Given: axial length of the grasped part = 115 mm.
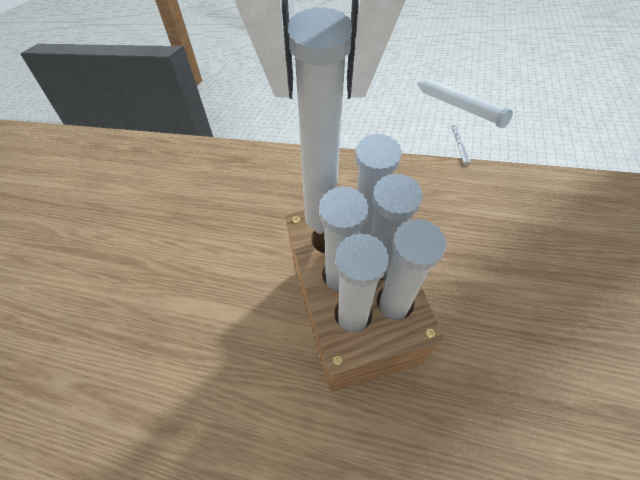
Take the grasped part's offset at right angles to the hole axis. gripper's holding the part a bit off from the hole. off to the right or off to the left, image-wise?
to the left
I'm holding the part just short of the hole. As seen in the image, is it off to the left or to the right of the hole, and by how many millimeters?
To the left, 4.4 mm
